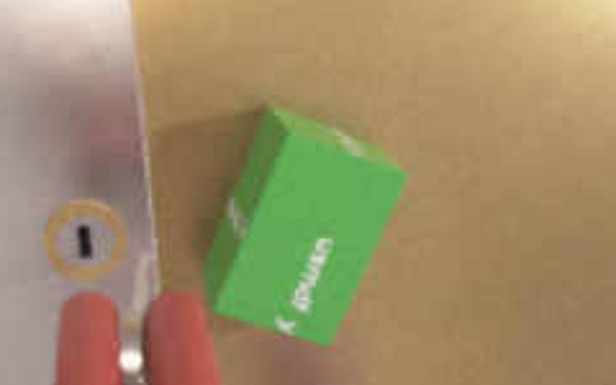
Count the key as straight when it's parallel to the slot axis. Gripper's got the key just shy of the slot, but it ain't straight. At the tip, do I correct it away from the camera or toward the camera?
Away
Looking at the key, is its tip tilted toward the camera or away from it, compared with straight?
toward
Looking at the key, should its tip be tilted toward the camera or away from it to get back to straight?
away
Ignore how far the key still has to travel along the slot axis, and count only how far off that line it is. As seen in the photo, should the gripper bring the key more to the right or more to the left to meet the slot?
It should bring it more to the left.
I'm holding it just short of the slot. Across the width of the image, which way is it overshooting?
To the right.
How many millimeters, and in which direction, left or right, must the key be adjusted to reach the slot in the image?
13 mm, left
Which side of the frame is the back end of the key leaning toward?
Left
